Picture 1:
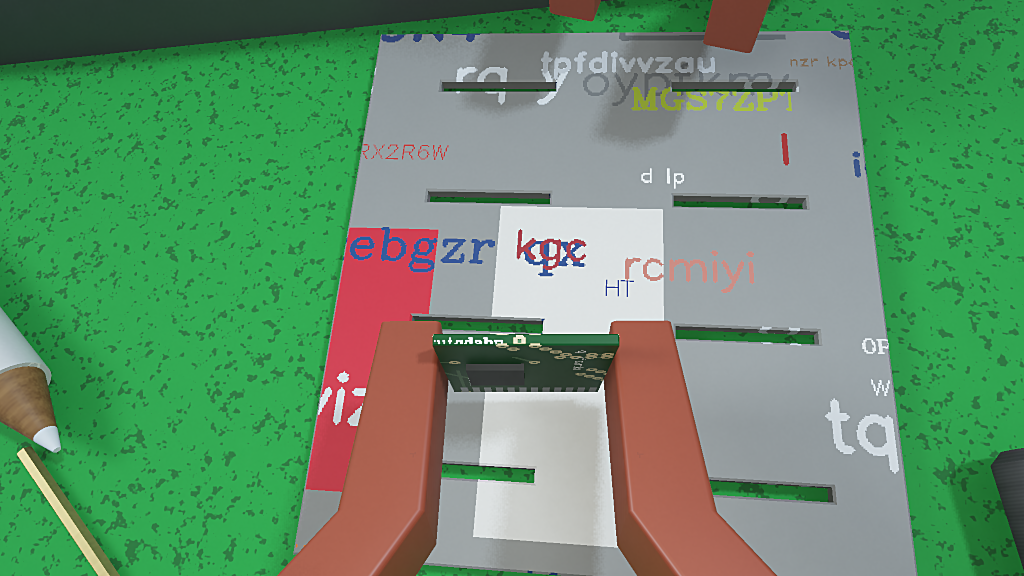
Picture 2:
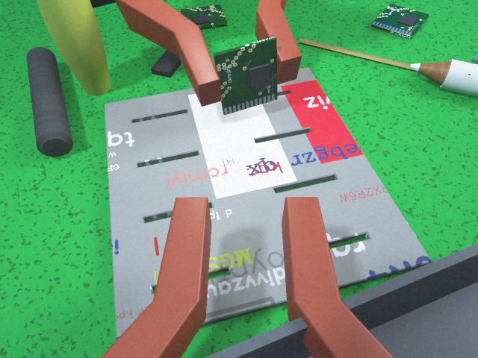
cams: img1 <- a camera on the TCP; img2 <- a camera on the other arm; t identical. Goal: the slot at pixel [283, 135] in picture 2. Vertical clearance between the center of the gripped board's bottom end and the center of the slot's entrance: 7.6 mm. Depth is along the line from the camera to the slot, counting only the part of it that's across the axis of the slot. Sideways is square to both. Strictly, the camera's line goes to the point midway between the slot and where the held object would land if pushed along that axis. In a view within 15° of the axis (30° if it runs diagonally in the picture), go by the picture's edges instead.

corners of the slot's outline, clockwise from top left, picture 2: (254,138), (309,127), (311,131), (255,142)
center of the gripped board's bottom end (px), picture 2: (250,106)
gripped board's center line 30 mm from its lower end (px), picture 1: (525,340)
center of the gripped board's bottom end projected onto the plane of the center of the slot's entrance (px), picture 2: (250,119)
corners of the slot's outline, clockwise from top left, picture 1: (411,315), (543,320), (542,332), (410,327)
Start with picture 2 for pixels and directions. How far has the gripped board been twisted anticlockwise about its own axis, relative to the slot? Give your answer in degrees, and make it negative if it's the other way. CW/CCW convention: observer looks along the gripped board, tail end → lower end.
4
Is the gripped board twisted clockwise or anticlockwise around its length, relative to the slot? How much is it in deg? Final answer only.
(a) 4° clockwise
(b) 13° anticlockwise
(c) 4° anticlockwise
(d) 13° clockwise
c
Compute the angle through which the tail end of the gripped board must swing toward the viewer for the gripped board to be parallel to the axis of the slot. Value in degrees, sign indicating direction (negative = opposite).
-1
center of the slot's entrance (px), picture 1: (476,323)
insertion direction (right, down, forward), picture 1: [0.09, 0.35, 0.93]
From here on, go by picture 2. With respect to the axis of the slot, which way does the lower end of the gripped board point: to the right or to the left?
right
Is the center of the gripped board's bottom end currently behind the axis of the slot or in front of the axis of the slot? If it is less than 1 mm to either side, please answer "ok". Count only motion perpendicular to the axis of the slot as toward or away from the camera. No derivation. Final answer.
behind
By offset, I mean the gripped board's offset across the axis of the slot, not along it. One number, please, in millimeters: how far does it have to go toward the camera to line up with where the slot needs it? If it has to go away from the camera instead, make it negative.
+9 mm
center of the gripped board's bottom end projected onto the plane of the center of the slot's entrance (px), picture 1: (528,396)
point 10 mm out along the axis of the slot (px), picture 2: (284,118)
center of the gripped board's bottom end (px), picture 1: (525,387)
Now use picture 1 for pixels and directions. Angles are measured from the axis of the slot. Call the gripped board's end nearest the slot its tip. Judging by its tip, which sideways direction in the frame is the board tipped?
Left
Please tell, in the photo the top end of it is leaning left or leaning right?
right
